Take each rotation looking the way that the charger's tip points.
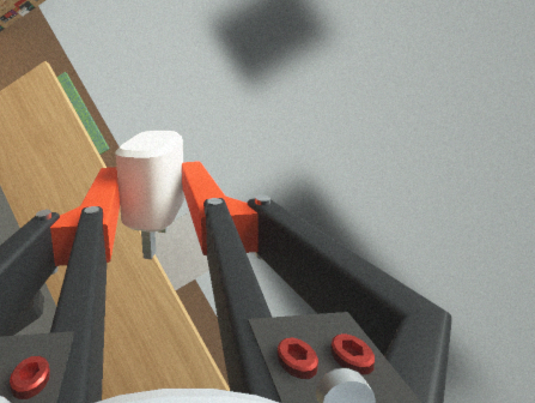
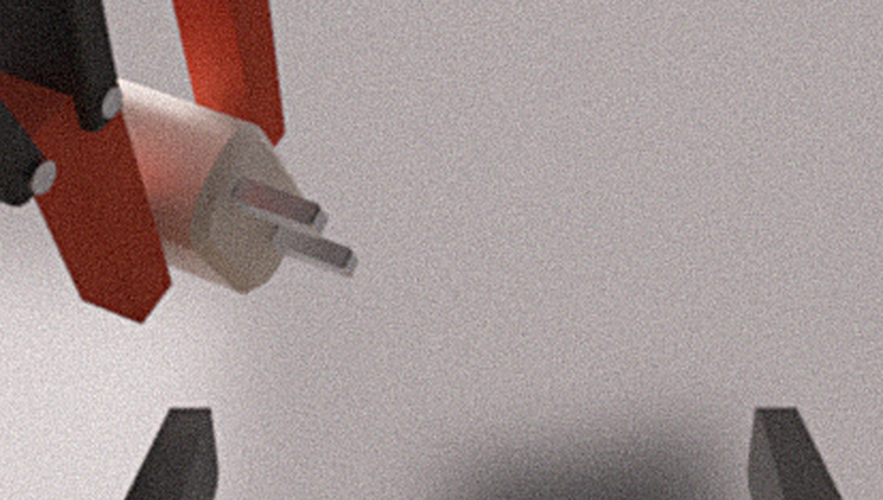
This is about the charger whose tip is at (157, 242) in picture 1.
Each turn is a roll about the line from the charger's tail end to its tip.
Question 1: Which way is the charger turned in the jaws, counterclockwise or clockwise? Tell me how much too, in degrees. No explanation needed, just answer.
Clockwise, 20 deg
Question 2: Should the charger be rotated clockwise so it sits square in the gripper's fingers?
No
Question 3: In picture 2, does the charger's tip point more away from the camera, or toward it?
Toward
